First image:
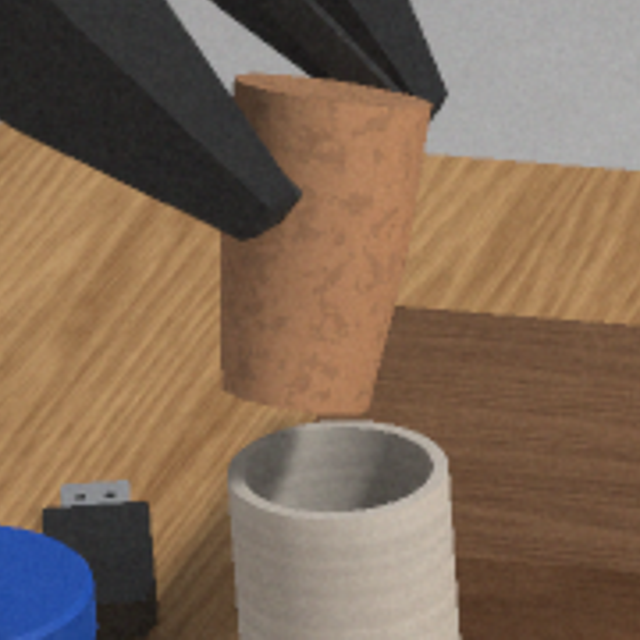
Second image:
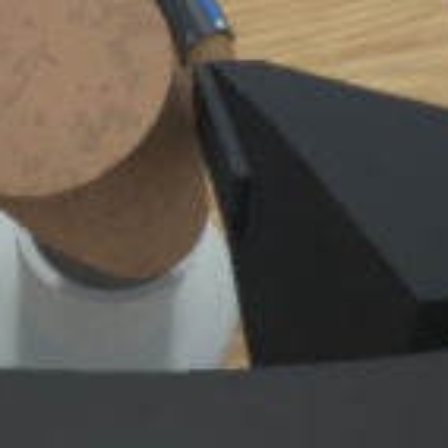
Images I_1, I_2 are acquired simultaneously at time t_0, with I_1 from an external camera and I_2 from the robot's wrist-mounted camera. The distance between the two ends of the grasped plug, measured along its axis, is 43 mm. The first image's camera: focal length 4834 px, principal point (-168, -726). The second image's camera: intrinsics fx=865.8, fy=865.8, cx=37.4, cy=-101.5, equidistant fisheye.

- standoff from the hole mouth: 11.2 mm
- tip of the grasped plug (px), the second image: (139, 211)

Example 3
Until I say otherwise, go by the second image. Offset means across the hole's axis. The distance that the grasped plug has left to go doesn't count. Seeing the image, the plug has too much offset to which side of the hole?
The right
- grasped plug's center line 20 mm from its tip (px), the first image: (312, 253)
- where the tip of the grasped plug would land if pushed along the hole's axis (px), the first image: (300, 472)
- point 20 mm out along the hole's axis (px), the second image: (120, 162)
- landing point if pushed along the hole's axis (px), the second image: (132, 234)

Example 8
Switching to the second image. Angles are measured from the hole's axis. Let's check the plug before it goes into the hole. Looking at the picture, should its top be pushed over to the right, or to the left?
Right
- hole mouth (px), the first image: (337, 468)

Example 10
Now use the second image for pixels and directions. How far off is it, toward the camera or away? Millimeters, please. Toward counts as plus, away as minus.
+3.2 mm

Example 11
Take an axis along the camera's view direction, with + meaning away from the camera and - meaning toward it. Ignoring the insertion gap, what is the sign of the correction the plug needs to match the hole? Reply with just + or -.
+
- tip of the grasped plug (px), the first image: (294, 397)
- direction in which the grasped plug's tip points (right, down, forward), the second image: [0.33, 0.63, 0.70]
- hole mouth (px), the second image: (111, 211)
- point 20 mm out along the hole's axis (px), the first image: (327, 334)

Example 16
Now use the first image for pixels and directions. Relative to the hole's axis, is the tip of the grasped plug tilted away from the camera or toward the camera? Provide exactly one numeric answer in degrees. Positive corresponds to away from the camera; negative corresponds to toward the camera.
-15
